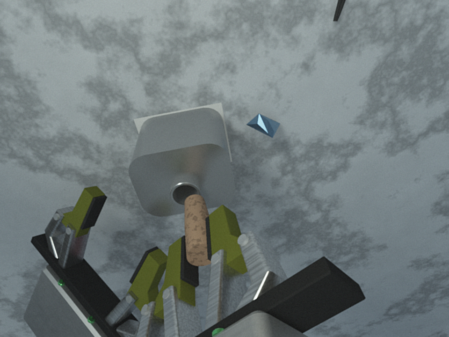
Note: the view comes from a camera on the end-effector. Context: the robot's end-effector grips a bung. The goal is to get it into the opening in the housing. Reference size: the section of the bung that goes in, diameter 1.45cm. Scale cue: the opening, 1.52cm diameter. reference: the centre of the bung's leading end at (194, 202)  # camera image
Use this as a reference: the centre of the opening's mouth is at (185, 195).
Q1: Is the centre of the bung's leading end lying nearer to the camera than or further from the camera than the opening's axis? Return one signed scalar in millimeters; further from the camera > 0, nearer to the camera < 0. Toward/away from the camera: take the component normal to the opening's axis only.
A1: 0.5
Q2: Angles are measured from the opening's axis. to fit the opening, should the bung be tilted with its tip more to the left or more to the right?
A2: right
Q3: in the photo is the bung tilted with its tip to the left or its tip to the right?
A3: left
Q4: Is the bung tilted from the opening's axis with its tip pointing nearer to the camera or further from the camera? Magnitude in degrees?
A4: 1° further
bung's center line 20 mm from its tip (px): (198, 226)
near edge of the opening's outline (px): (185, 185)
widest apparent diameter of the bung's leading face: 20 px
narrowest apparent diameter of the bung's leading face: 16 px
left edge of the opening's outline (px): (172, 195)
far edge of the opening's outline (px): (185, 205)
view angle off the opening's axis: 38°
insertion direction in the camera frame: [-0.08, -0.55, 0.83]
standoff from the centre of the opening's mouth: 6.0 mm
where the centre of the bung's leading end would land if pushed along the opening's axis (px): (194, 196)
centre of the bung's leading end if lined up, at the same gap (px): (185, 201)
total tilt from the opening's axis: 5°
